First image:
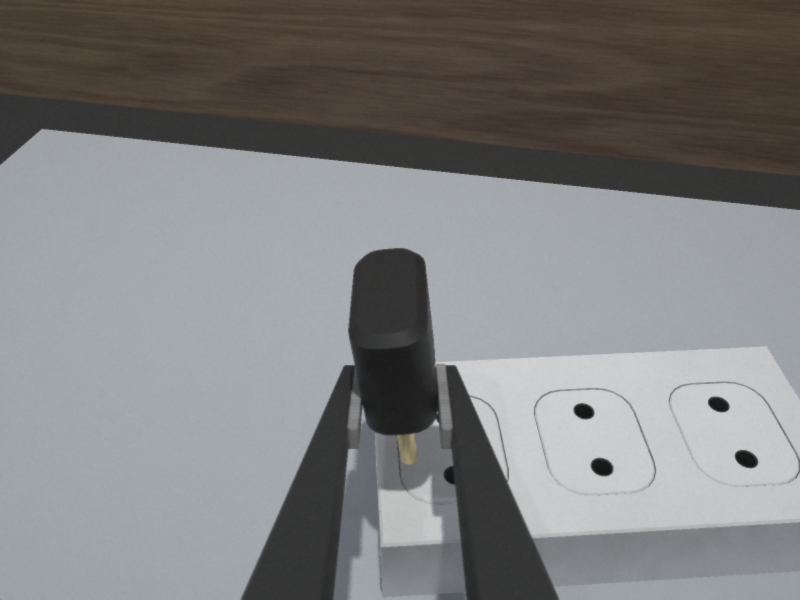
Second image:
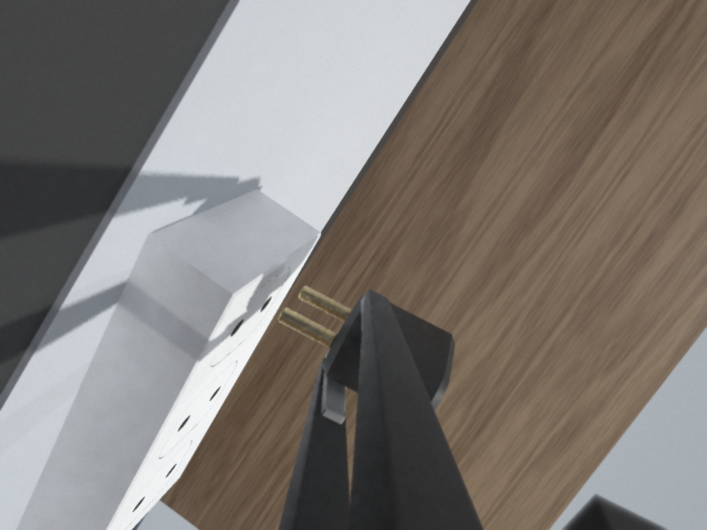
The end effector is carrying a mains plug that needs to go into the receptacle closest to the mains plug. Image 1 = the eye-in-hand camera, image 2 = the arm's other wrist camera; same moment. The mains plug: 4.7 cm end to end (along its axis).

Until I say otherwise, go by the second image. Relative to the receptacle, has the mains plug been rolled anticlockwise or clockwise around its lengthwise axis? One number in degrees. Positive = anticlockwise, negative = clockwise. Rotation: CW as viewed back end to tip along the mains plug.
-4

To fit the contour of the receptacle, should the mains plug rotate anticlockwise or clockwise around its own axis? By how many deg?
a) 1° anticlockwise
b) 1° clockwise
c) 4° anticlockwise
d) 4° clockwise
c

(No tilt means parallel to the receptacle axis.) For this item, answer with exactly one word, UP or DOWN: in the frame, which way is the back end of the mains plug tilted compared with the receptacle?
UP

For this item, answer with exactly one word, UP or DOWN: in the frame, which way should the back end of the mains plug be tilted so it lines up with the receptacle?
DOWN

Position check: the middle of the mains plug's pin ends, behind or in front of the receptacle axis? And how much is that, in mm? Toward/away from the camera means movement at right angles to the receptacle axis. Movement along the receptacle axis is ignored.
in front, 6 mm

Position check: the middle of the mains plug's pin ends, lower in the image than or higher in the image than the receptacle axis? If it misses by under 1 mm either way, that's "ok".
higher

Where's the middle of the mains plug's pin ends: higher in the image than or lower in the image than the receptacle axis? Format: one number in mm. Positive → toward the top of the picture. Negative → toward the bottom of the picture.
+10
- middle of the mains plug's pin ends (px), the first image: x=409, y=430
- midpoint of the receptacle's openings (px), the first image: x=450, y=445
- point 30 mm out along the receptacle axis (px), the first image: x=456, y=370
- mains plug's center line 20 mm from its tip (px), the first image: x=400, y=375
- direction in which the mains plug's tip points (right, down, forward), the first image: [0.11, 0.79, 0.61]
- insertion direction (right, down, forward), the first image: [0.00, 0.75, 0.66]
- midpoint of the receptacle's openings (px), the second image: x=252, y=315
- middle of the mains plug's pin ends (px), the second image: x=291, y=302
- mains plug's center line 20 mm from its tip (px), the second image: x=354, y=334
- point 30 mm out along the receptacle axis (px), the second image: x=336, y=375
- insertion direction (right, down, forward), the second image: [-0.82, -0.56, 0.09]
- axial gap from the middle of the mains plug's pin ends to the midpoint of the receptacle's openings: 8 mm
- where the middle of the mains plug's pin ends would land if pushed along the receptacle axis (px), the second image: x=268, y=286
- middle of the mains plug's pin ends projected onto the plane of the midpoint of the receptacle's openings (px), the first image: x=408, y=448
